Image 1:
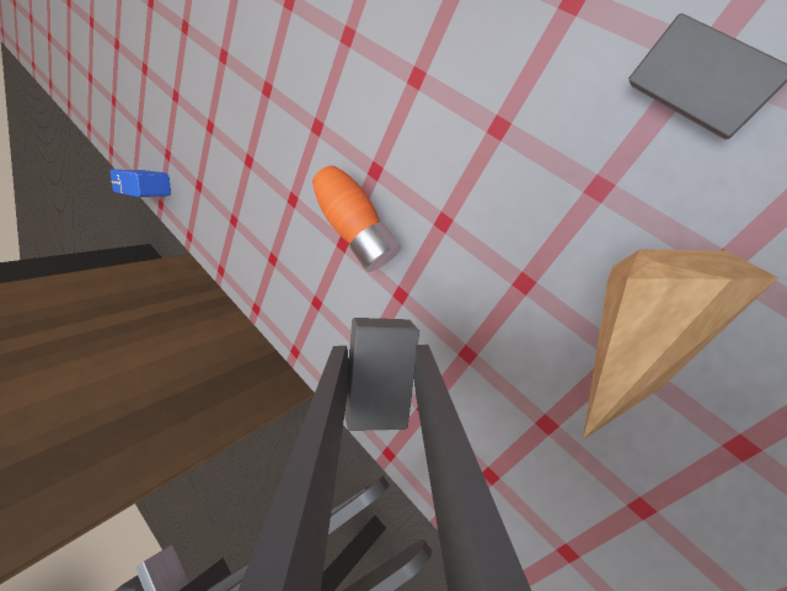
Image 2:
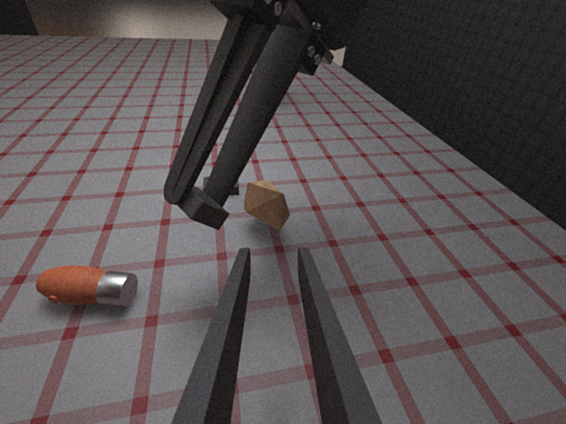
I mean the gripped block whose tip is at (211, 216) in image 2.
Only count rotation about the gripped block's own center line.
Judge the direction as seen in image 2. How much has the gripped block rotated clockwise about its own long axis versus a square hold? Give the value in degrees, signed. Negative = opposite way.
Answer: +11

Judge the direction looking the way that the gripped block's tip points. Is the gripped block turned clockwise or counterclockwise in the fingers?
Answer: counterclockwise

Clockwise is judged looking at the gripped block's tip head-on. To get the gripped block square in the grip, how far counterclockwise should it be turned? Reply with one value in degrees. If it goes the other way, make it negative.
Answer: +11
